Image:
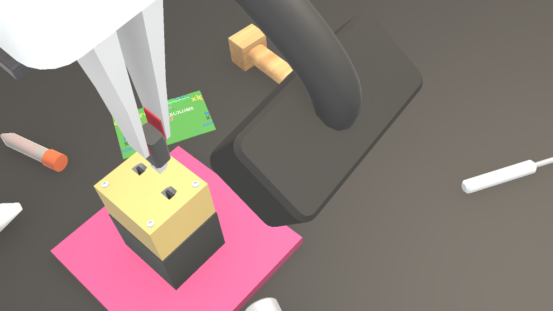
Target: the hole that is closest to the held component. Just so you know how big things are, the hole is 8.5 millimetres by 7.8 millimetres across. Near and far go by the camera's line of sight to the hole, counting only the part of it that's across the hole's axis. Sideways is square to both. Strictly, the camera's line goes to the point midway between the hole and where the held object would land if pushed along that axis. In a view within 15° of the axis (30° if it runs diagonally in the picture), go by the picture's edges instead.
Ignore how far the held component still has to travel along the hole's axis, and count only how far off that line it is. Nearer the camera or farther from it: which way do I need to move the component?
Farther from it.
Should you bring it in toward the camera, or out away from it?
Out away from it
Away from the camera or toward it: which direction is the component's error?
Toward the camera.
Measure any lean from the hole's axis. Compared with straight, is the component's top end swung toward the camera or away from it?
The top end is swung toward the camera.
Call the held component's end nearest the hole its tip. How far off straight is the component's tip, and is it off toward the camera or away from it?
11°, away from the camera
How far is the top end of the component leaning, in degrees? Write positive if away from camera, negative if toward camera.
-11°
